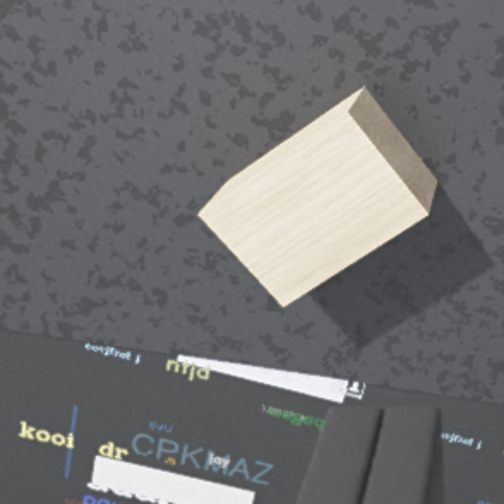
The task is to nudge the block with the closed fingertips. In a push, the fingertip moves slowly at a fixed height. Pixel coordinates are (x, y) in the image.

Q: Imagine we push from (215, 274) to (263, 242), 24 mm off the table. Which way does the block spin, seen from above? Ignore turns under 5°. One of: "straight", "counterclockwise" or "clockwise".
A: straight
